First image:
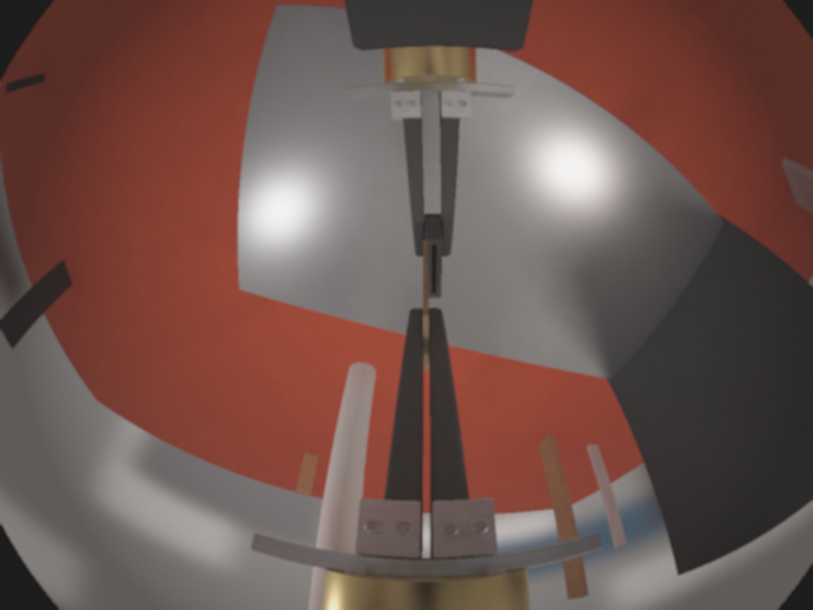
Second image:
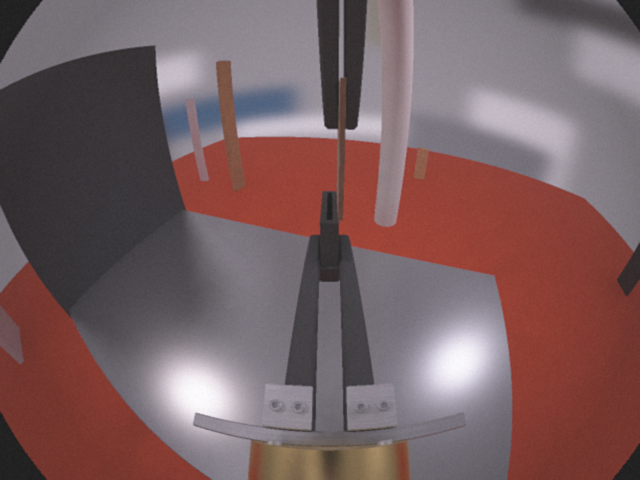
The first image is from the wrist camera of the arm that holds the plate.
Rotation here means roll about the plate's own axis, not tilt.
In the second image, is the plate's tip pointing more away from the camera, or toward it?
Away
